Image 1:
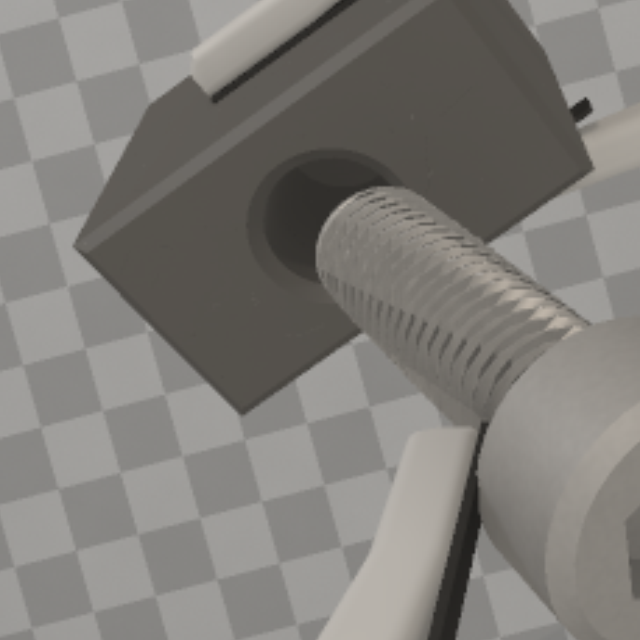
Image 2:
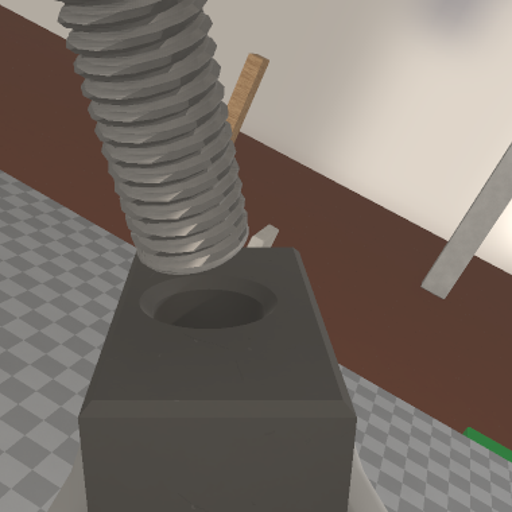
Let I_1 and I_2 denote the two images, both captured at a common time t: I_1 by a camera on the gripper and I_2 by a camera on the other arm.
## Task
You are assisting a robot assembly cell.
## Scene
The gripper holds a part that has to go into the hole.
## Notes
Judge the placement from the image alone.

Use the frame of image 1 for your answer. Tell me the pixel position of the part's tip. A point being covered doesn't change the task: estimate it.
[378, 248]
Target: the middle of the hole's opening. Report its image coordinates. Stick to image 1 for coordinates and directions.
[333, 228]
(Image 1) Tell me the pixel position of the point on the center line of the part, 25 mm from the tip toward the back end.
[466, 326]
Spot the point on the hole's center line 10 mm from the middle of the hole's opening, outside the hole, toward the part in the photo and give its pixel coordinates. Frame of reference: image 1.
[330, 259]
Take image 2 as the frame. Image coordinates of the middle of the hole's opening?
[208, 299]
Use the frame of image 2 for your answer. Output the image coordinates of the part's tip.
[193, 240]
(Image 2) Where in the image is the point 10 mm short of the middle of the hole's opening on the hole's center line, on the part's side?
[208, 235]
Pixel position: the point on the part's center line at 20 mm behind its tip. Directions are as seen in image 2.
[157, 102]
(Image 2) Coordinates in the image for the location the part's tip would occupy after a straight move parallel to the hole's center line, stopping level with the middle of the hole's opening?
[194, 314]
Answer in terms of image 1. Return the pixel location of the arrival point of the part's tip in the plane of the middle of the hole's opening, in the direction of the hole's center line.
[378, 214]
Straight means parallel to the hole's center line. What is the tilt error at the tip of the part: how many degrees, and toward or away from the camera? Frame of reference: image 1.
4° away from the camera
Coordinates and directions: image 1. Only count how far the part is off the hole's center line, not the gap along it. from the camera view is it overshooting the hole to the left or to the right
to the right
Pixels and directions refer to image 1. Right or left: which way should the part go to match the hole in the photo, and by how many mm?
Left, 5 mm
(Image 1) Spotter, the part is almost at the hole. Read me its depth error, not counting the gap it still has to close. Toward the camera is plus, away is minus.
+2 mm
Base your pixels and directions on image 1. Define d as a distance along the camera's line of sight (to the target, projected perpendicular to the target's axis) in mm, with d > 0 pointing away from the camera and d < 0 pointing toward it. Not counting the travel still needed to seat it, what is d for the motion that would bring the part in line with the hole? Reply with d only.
2
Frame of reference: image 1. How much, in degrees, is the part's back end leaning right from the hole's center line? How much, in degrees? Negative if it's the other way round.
21
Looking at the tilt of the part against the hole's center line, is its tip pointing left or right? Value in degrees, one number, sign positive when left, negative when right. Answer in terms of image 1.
21
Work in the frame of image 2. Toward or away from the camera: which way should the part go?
Away from the camera
